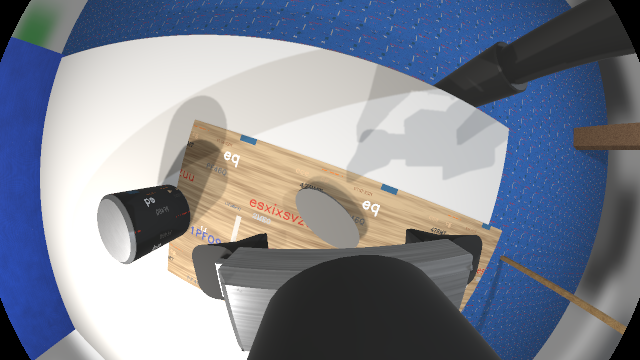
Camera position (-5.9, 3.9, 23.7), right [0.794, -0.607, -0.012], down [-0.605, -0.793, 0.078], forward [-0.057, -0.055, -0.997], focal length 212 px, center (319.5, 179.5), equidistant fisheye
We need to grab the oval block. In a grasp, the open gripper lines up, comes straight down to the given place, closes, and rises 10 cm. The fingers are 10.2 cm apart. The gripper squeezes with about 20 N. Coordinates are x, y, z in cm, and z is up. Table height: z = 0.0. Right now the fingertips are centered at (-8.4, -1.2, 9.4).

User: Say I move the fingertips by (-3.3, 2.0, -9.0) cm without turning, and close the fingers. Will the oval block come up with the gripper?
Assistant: No

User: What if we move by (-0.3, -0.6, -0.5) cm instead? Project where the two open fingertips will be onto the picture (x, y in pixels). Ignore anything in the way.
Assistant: (271, 248) and (403, 244)

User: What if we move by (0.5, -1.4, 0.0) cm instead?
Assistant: (285, 254) and (418, 247)

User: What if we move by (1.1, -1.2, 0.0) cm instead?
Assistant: (290, 247) and (424, 240)

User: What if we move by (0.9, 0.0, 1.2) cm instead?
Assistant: (273, 242) and (421, 236)
